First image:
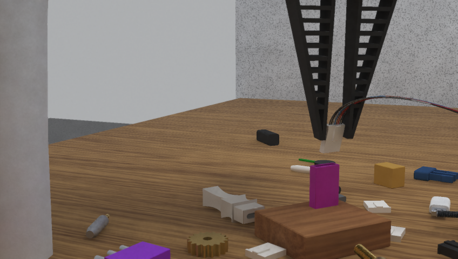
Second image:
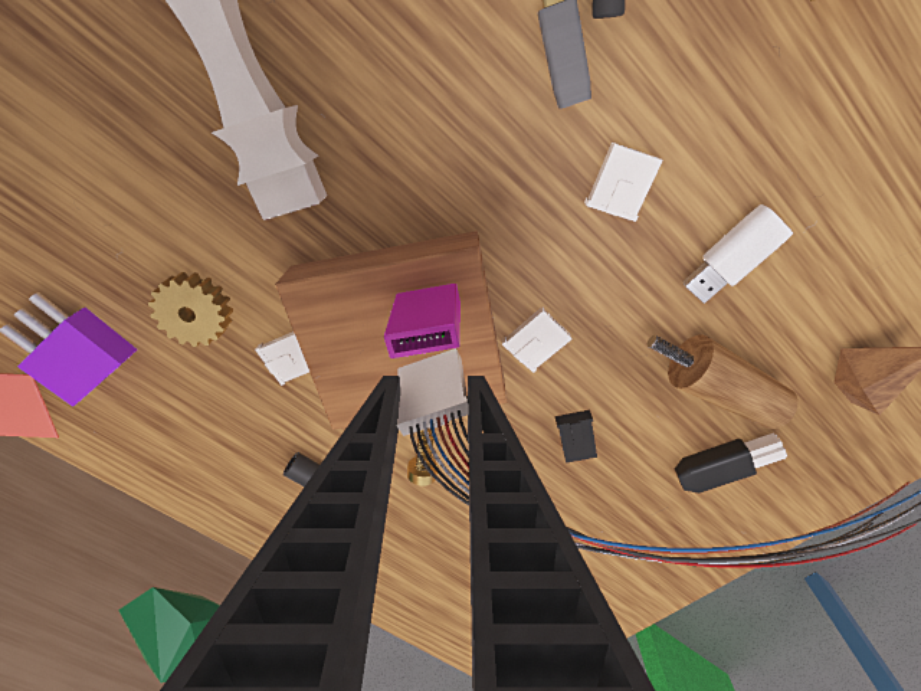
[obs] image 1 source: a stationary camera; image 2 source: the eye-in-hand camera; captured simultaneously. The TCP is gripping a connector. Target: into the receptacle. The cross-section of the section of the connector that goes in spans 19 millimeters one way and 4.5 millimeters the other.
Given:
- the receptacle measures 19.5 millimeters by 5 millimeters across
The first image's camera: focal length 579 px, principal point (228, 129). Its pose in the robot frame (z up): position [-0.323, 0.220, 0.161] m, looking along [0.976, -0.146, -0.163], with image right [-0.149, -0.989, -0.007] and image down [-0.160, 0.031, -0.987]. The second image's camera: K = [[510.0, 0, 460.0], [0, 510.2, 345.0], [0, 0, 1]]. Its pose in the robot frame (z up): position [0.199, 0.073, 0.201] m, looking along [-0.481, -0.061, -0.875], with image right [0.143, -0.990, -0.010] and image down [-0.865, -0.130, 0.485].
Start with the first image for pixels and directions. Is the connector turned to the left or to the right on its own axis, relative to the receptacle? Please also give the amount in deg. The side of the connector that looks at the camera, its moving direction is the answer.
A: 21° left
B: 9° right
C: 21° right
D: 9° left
B
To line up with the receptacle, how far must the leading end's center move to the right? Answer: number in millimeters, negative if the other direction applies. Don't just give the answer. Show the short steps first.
Leading end at (329, 151), receptacle at (324, 164)
Gap along the axis ≈ 11.0 mm
Pushed straight in, it lands at (329, 164)
Its miss has a component of 4.3 px to the right
Scale that way ≈ 1.25 px/mm
Offset = 4.3 / 1.25 = 3.4 mm
Answer: -3.4
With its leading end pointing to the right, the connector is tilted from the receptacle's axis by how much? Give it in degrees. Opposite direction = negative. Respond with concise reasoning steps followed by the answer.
Leading end at (329, 151)
20 mm back along its center line: (334, 128)
If it were straight, that would be at (329, 127)
The difference has a component of 4.6 px to the right
At about 1.27 px/mm, that's 4.6 / 1.27 = 3.6 mm
Its rear end leans asin(3.6 / 20) = 10° that way, so its leading end points to the left
Answer: -10
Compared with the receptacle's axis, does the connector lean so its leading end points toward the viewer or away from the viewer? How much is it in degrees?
Away, 6°
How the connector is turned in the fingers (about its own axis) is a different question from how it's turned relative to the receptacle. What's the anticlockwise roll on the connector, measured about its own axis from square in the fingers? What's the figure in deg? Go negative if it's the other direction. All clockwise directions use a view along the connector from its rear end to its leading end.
+20
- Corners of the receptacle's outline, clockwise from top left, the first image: (313, 165), (332, 163), (336, 164), (316, 166)
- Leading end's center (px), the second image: (429, 362)
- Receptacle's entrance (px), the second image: (421, 341)
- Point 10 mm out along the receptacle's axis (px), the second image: (419, 357)
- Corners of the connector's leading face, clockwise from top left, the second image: (398, 367), (456, 347), (461, 357), (404, 377)
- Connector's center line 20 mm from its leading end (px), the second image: (433, 410)
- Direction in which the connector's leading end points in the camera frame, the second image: [-0.10, -0.63, 0.77]
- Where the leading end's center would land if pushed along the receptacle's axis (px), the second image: (431, 345)
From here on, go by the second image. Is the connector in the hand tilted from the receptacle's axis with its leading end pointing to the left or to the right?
Left
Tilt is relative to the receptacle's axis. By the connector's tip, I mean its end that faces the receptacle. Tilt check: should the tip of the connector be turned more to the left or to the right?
right
